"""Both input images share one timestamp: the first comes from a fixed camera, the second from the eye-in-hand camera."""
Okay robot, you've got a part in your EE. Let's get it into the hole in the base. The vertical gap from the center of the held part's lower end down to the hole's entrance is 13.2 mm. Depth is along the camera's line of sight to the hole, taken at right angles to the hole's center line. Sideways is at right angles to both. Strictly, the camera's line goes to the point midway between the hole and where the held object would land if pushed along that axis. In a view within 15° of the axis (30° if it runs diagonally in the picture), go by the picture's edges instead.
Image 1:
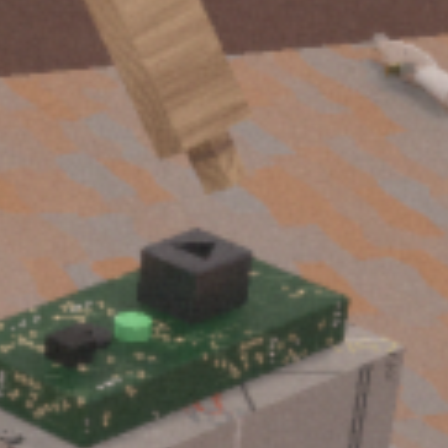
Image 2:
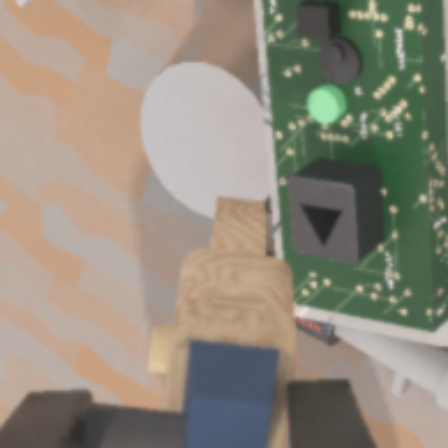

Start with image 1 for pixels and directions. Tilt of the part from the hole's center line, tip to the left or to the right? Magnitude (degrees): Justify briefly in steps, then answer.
Tip at [228, 186]
20 mm back along its center line: [171, 63]
If it were straight, that would be at [244, 57]
The difference has a component of 71.9 px to the left
At about 7.0 px/mm, that's 71.9 / 7.0 = 10.3 mm
Its rear end leans asin(10.3 / 20) = 31° that way, so its tip points to the right
So: right, 31 degrees

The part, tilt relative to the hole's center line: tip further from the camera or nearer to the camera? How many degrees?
nearer, 16 degrees

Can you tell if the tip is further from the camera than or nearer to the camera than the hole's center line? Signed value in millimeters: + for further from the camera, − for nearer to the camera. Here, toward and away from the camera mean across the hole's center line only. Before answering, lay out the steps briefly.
Image 1: tip at [228, 186], hole at [197, 248]
Image 2: tip at [235, 228], hole at [321, 220]
Let g be the gap along the axis, d the offset away from image 1's camera, and s the offset to the right in image 1
s ≈ 3.5 mm
In image 1 it looks 9.6 mm out along the axis: 0.92 g + 0.39 d = 9.6
In image 2 it looks -6.4 mm across the axis (down is positive): 1.0 d + 0.01 s = -6.4
Solving: g = 13.2 mm, d = -6.4 mm
So: -6.4

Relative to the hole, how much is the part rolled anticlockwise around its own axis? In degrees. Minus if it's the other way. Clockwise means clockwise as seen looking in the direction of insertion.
-10

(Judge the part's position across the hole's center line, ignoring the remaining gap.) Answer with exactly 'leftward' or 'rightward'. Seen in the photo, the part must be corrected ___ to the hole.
leftward
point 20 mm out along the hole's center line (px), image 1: [211, 125]
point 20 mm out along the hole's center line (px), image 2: [250, 271]
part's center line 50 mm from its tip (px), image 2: [230, 339]
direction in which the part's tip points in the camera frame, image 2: [-0.03, -0.29, 0.96]
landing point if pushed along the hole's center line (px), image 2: [283, 197]
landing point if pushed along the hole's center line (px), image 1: [219, 267]
